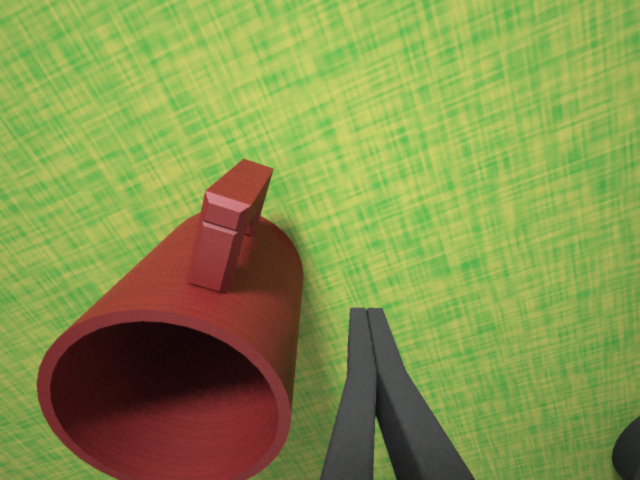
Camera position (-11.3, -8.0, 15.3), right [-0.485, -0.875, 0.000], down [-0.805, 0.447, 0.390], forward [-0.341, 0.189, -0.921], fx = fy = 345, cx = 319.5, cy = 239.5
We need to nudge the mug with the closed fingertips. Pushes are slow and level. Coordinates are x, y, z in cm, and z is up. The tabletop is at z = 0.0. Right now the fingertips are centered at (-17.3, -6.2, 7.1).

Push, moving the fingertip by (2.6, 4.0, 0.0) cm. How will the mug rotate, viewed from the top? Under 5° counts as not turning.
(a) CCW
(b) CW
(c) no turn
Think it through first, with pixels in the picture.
The push goes from (364, 326) to (197, 317).
In the picture, it goes mostly left.
The center of mass is at (216, 304). Projected to the push's height, it's at (184, 369).
The push's line passes above the center of mass.
Pushing left, above the center of mass, turns it counterclockwise.
Answer: a

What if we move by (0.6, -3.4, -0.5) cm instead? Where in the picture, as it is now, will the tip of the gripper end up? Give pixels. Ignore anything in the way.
(464, 251)

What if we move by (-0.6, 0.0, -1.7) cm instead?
(366, 308)

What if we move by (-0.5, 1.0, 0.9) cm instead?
(343, 374)

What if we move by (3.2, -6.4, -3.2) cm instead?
(491, 103)

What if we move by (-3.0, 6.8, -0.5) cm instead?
(234, 450)

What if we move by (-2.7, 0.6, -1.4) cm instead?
(377, 364)

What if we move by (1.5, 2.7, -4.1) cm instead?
(274, 262)
